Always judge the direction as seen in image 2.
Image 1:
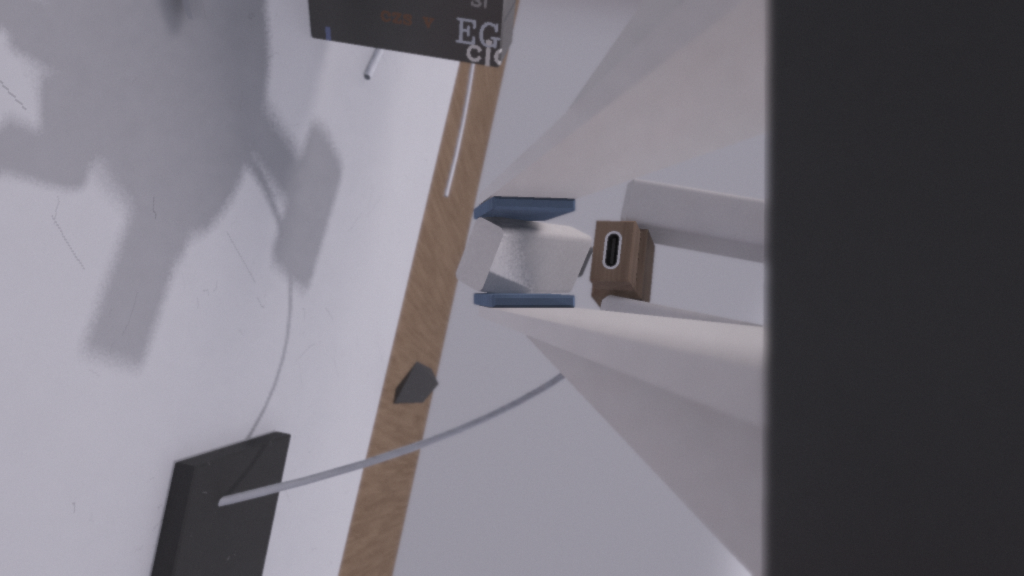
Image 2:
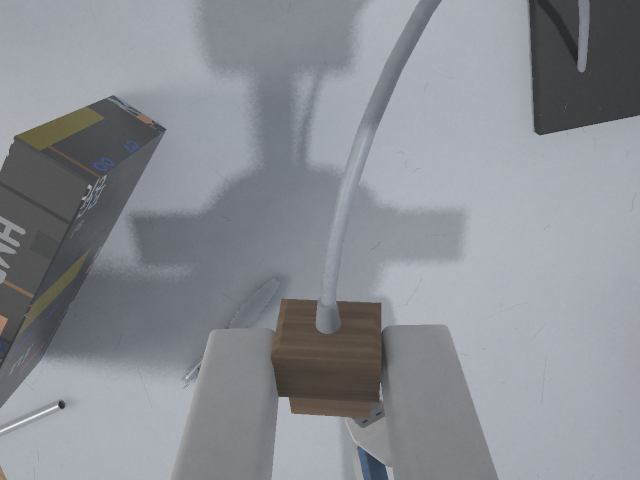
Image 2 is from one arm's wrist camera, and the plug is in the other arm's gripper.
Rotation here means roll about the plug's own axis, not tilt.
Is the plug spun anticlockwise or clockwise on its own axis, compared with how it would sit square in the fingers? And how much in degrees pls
Anticlockwise, 25°
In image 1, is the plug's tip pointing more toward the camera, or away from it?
Away
